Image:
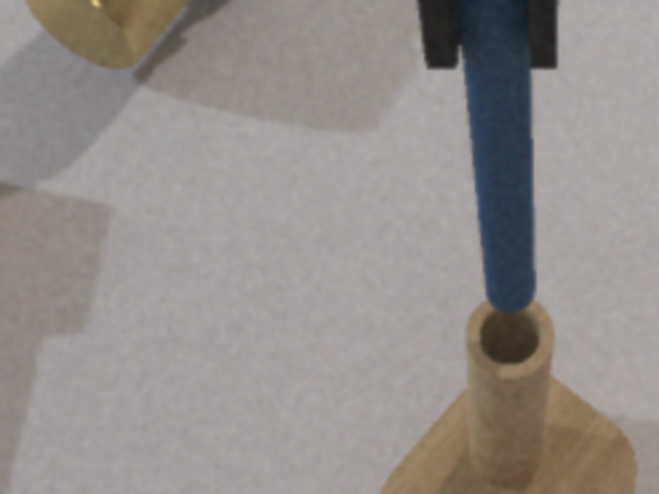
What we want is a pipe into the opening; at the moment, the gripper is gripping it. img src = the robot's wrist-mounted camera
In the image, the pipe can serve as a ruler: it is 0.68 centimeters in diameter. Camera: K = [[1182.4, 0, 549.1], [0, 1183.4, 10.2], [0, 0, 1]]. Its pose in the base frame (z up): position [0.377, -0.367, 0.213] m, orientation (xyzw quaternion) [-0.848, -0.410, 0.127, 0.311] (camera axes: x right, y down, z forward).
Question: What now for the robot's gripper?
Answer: Tilt the pipe's back end 2° to the right, pivoting on its tip. Move the pipe 3 mm toward the viewer. Then push it straight in.

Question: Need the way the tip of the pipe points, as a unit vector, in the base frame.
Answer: [0.01, 0.04, -1.00]

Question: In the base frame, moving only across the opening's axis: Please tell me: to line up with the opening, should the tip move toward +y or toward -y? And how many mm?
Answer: -y, 2 mm

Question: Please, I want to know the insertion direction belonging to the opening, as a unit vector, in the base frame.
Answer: [0.00, 0.00, -1.00]

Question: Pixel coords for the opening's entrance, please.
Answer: (510, 334)

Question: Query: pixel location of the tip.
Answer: (510, 289)

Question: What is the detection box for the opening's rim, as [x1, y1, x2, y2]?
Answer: [479, 305, 540, 363]

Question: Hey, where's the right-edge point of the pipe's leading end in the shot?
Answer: (535, 289)

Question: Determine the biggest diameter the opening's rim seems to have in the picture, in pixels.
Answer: 61 px

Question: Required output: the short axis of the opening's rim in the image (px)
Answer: 57 px

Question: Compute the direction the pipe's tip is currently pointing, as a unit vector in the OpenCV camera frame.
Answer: [0.00, 0.62, 0.79]

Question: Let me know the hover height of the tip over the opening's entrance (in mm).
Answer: 7 mm

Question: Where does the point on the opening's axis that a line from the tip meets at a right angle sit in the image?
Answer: (510, 312)

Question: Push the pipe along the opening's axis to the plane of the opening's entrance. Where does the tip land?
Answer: (509, 311)
